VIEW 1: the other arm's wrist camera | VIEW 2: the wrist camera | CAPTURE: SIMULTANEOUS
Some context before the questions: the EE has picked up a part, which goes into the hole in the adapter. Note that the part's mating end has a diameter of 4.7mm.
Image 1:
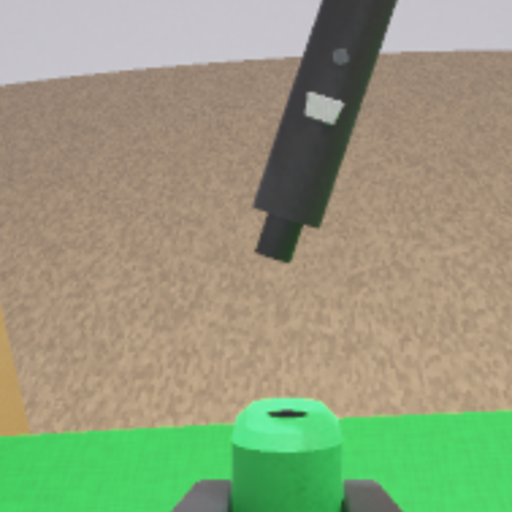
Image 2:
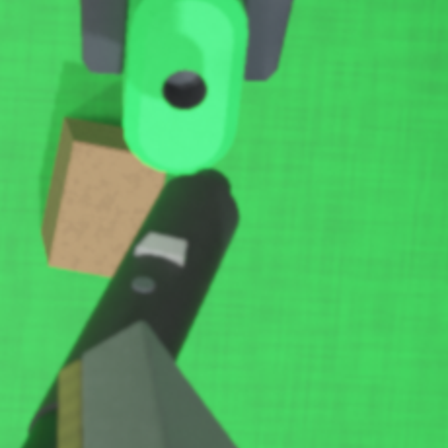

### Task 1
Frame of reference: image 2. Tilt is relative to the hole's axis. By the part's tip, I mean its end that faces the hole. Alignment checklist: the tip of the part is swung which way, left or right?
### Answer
right
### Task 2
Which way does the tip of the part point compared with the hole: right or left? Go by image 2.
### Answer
Right
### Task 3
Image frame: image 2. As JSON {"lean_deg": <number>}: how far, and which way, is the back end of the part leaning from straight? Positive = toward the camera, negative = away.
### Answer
{"lean_deg": 4}
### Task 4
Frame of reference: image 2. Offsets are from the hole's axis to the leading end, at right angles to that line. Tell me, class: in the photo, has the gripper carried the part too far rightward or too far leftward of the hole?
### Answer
It has carried it too far rightward.
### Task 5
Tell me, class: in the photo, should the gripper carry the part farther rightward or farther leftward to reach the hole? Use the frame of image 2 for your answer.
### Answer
It should carry it farther leftward.
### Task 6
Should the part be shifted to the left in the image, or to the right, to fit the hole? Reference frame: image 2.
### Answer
It should be shifted to the left.
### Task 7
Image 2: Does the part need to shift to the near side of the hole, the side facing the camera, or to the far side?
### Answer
near
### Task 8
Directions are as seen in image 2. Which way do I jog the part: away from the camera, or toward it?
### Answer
toward
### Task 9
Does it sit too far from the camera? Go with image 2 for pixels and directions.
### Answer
Yes.
